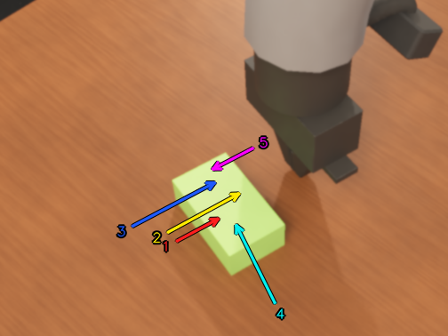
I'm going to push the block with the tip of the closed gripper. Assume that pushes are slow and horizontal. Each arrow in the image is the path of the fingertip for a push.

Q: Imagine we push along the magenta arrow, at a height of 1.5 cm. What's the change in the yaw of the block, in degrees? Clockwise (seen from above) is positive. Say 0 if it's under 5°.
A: -19

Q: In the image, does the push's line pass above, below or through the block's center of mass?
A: Above it

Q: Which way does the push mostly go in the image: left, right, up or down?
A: left

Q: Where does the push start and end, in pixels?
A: From [252, 148] to [213, 168]
